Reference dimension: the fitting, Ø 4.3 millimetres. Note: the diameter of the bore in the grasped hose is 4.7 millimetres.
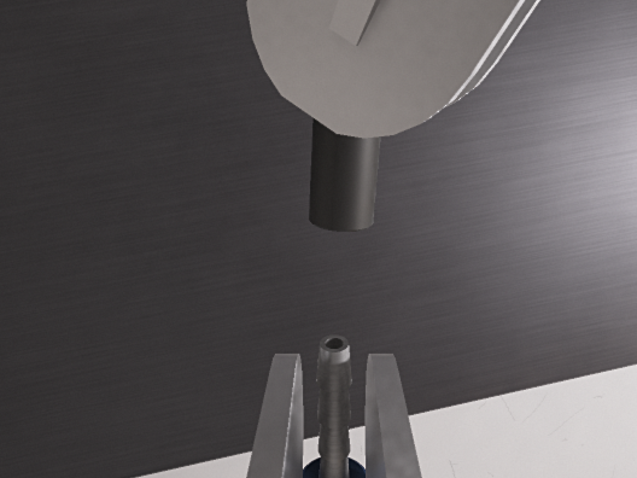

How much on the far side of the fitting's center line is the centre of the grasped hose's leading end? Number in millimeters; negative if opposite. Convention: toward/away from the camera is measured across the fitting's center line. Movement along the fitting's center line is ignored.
7

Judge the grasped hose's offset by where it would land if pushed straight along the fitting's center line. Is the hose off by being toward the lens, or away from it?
Away from the lens, 7 mm.

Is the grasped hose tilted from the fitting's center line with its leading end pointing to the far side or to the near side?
Near side

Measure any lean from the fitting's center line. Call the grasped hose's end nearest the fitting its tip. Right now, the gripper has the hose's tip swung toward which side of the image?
Left

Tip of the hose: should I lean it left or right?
Right.

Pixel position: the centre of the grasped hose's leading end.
[340, 222]

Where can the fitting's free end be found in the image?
[334, 343]

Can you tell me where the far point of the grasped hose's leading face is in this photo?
[340, 214]

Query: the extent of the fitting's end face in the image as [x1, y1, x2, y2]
[319, 334, 348, 352]

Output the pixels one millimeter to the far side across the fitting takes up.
5.3

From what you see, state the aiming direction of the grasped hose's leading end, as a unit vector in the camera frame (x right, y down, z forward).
[-0.06, 0.92, 0.38]

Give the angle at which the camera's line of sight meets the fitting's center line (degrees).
53°

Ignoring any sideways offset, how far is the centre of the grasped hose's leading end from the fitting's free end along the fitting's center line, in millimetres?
12 mm

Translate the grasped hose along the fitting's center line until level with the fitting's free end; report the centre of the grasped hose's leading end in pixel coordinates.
[340, 308]
